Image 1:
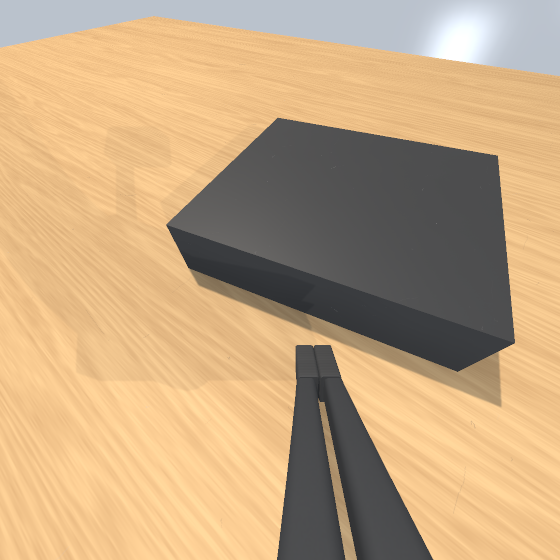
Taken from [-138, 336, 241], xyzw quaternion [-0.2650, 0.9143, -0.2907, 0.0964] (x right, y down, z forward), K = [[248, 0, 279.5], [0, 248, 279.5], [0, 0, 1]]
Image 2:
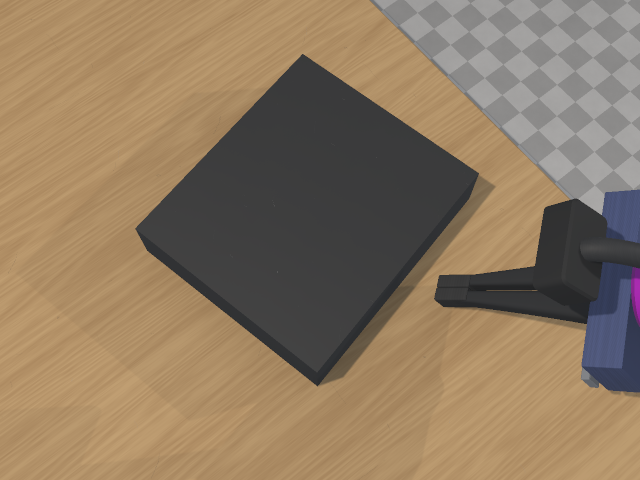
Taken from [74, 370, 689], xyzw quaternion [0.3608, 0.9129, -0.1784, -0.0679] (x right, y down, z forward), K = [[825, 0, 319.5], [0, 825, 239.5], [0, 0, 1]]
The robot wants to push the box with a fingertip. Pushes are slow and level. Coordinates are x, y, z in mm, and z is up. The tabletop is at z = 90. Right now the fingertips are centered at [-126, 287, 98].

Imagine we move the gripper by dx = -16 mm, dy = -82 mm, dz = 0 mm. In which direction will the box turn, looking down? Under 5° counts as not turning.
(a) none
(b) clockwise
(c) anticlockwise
c

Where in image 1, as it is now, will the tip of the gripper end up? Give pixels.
[386, 272]

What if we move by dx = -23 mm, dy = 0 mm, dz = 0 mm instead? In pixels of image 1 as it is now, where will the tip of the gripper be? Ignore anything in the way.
[349, 378]
